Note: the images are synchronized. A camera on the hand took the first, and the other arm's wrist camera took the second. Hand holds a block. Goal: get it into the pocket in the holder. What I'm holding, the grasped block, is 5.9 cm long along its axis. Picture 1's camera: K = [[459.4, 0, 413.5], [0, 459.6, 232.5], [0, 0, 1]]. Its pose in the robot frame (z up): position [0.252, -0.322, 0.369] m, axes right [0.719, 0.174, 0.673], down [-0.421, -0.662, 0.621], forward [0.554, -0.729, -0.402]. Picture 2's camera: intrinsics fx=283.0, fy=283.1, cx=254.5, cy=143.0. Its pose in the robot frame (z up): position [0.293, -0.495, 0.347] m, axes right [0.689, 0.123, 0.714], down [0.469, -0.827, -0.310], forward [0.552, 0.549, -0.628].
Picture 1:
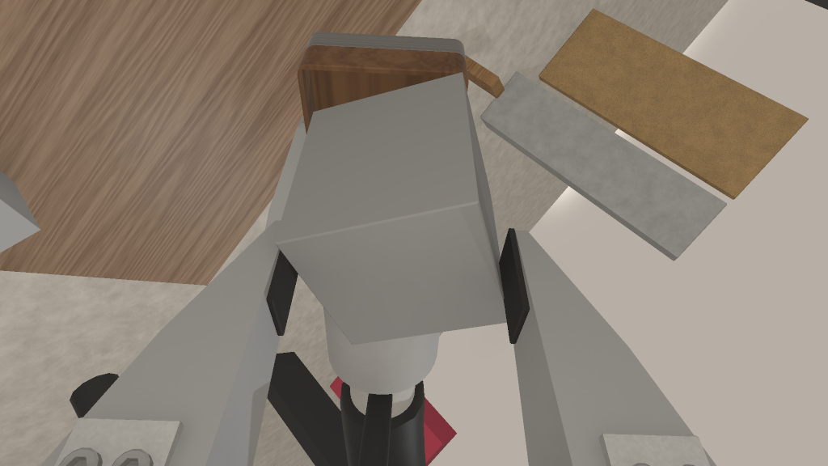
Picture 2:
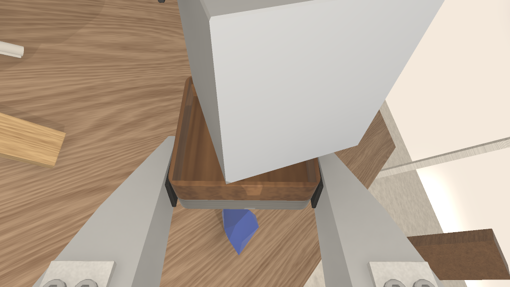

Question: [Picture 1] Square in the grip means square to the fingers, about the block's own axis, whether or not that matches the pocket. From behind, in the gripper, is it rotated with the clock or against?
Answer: against

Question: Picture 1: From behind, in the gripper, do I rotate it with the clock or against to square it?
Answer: with
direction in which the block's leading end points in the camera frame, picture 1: [0.01, -0.73, 0.69]
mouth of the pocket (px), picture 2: (245, 123)
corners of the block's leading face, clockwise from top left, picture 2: (193, 82), (300, 60), (357, 145), (226, 184)
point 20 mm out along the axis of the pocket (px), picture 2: (246, 89)
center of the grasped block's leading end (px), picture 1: (408, 153)

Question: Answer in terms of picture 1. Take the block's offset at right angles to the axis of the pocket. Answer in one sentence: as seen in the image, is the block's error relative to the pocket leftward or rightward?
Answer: Its error is rightward.
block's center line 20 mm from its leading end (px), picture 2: (274, 73)
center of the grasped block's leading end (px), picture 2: (269, 112)
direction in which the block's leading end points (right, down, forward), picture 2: [-0.04, 0.57, 0.82]
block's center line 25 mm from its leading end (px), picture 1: (406, 200)
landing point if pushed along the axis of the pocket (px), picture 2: (268, 123)

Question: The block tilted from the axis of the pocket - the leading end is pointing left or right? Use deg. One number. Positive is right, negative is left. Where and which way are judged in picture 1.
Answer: 0
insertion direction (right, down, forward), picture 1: [0.01, -0.74, 0.67]

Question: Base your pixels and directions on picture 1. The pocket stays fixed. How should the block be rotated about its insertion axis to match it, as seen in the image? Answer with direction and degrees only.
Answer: clockwise 19 degrees

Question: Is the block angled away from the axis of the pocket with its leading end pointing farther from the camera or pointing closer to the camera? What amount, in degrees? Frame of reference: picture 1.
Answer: 1° farther
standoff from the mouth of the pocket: 7.5 mm
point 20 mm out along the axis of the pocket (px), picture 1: (380, 175)
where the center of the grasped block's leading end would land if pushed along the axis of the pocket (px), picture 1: (408, 140)
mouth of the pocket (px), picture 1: (383, 140)
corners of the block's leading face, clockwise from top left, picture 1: (313, 111), (462, 71), (489, 190), (367, 215)
